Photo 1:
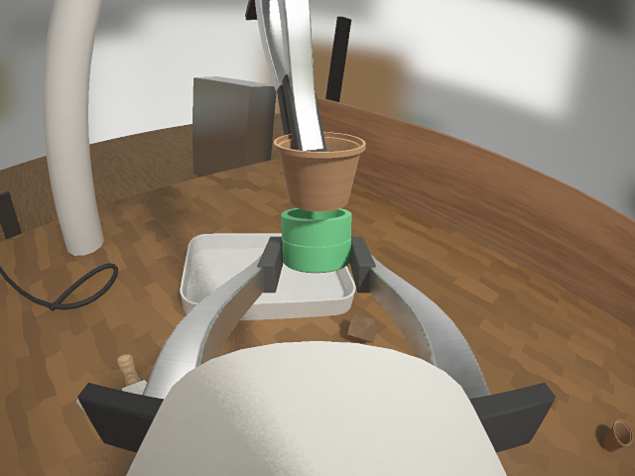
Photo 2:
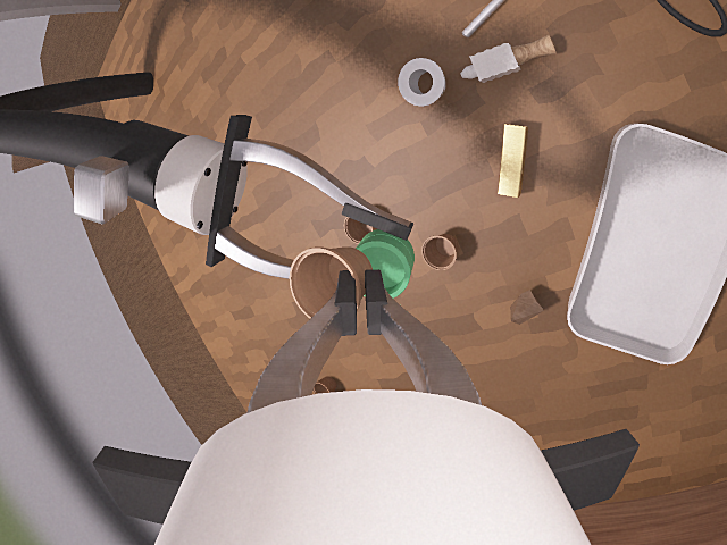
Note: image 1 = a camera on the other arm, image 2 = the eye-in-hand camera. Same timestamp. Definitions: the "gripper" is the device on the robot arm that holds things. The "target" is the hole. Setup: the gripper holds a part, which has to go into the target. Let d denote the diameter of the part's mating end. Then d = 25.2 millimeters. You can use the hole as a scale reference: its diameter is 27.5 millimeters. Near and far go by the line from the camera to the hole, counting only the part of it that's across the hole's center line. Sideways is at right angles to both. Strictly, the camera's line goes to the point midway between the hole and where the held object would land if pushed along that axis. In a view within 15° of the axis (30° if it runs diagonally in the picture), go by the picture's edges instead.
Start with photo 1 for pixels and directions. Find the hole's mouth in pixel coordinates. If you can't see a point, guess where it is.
(316, 212)
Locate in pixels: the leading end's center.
(318, 199)
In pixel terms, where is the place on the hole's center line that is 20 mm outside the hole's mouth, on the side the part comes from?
(315, 170)
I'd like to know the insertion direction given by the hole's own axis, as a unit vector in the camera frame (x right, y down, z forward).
[0.01, 0.97, 0.25]
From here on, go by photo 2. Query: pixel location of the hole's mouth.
(377, 272)
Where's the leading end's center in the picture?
(350, 271)
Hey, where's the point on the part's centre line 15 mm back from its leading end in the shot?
(334, 281)
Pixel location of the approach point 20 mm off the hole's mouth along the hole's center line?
(369, 288)
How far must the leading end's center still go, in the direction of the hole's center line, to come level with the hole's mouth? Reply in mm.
8.5 mm
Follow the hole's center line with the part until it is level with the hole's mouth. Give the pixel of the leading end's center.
(354, 265)
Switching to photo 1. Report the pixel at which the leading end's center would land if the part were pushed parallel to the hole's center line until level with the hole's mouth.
(319, 218)
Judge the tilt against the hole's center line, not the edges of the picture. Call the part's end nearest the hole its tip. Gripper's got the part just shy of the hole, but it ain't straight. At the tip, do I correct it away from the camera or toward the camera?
Toward
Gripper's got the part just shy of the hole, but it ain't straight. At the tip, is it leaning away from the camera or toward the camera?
Away
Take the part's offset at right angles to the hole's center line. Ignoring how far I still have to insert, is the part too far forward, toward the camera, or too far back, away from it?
It's too far forward.
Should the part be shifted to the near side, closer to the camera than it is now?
No
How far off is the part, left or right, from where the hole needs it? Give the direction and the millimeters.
1.2 mm right
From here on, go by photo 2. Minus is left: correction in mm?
12.2 mm
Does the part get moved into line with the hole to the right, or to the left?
right
